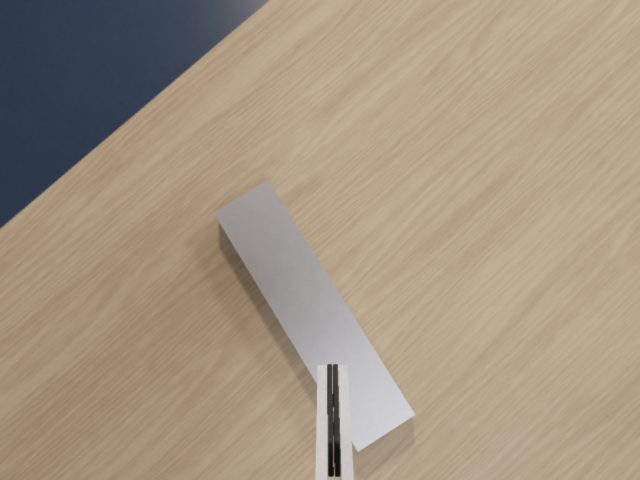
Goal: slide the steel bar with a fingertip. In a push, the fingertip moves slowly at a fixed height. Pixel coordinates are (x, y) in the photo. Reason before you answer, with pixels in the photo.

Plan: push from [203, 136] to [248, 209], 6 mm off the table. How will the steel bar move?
Center of mass: [311, 310]
Looking along the push, its line passes 1 mm right of the center of mass.
That leaves almost no lever to turn it.
Answer: It slides along with almost no turn.
